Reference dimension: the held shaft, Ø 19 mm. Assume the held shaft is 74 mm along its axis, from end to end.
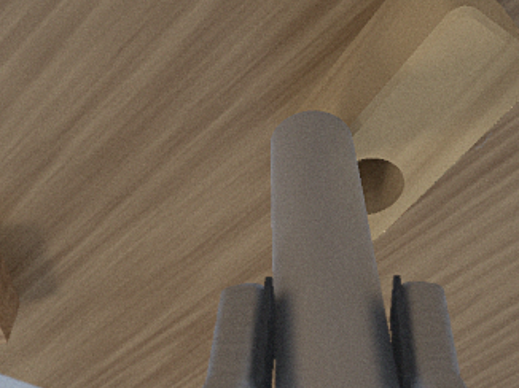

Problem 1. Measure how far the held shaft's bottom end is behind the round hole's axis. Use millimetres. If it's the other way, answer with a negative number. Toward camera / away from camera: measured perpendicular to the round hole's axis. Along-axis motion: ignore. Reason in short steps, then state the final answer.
Tip at (311, 139), round hole at (367, 187)
Gap along the axis ≈ 0.9 mm
Pushed straight in, it lands at (311, 137)
Its miss has a component of 61.1 px toward the viewer
Scale that way ≈ 3.14 px/mm
Offset = 61.1 / 3.14 = 19.5 mm
=> -19.5
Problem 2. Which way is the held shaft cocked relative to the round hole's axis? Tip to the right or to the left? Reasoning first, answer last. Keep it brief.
Tip at (311, 139)
50 mm back along its center line: (329, 315)
If it were straight, that would be at (341, 315)
The difference has a component of 11.4 px to the left
At about 5.86 px/mm, that's 11.4 / 5.86 = 1.9 mm
Its rear end leans asin(1.9 / 50) = 2° that way, so its tip points to the right
=> right
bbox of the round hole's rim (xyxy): [329, 158, 404, 215]
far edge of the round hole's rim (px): (372, 214)
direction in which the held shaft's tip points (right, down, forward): [-0.11, -0.65, 0.75]
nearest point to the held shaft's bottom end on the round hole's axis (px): (367, 190)
